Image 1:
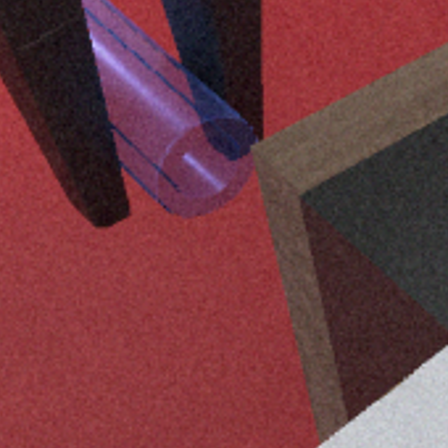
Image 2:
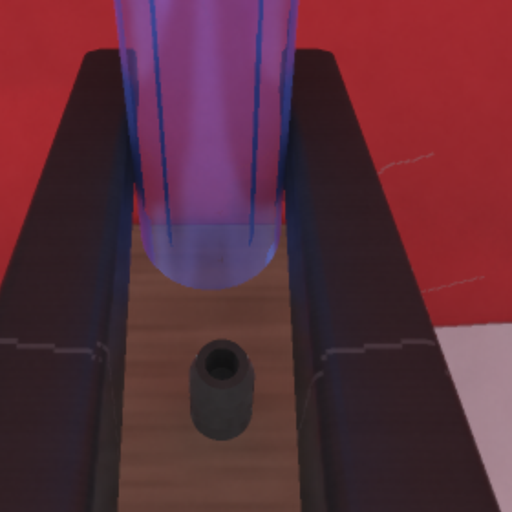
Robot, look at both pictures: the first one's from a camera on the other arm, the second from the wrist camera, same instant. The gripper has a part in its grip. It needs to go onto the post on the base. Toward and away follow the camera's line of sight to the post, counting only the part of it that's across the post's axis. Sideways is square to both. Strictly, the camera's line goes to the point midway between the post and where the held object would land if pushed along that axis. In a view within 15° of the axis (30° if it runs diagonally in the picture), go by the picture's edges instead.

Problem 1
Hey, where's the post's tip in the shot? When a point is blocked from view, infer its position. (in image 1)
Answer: (359, 290)
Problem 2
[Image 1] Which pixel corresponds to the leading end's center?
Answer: (208, 167)
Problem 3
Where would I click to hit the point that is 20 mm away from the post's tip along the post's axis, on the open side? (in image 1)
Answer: (255, 195)
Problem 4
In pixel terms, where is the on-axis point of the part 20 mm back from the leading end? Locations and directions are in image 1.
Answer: (117, 83)
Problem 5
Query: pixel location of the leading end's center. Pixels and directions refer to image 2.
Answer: (210, 228)
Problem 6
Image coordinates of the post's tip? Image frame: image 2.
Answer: (222, 363)
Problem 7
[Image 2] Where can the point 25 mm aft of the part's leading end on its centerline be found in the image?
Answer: (207, 42)
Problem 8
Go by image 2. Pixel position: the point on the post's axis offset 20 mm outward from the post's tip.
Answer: (223, 271)
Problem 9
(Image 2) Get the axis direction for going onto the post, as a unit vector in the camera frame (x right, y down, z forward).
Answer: [0.00, 0.68, 0.73]
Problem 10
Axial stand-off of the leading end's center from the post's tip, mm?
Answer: 27.5 mm
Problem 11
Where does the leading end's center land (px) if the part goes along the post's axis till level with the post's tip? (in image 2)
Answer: (210, 363)
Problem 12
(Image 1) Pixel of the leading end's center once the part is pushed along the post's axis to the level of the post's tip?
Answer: (348, 297)
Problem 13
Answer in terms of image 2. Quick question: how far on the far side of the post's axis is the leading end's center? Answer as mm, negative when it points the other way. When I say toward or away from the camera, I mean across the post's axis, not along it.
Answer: 0.0
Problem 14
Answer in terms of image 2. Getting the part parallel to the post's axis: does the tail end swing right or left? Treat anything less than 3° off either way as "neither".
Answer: neither
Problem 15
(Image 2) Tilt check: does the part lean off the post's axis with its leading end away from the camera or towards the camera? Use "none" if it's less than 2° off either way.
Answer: none
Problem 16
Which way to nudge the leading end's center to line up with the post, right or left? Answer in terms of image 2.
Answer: right
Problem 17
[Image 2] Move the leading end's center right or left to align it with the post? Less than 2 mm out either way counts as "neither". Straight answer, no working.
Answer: neither
